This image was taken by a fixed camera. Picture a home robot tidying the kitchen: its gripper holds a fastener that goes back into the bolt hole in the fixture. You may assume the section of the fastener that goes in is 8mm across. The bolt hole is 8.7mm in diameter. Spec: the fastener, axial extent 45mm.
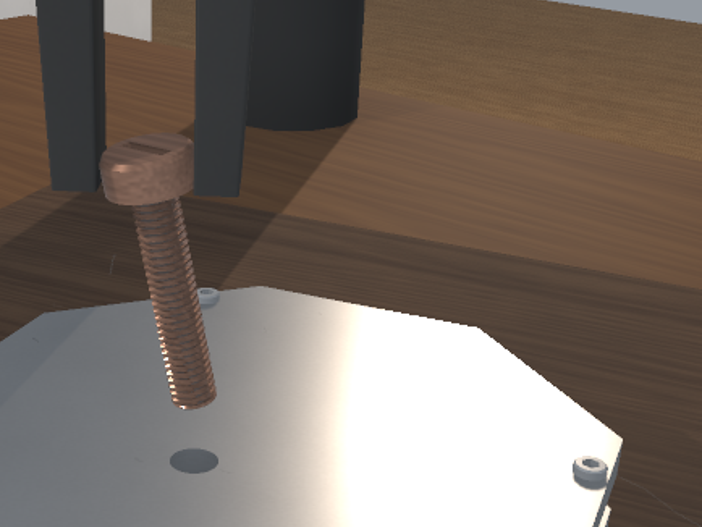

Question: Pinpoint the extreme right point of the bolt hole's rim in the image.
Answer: (218, 461)

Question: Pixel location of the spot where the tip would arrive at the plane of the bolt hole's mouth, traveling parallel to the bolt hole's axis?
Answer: (193, 463)

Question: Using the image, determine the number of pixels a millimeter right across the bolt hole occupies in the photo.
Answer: 5.7

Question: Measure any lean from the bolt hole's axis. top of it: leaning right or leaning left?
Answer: left

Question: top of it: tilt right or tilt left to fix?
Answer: right

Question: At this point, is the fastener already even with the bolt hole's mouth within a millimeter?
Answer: no

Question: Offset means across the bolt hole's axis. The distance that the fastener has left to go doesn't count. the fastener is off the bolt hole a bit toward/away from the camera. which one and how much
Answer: toward, 1.0 mm

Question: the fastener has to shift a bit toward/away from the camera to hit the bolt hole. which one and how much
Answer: away, 1.0 mm

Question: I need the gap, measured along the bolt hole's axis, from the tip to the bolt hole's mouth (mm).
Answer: 12.9 mm

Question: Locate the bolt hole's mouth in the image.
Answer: (194, 460)

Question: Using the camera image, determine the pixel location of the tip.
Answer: (194, 398)

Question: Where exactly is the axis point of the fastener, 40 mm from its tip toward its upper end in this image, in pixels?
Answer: (151, 181)

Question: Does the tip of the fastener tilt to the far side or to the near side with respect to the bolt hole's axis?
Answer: far side
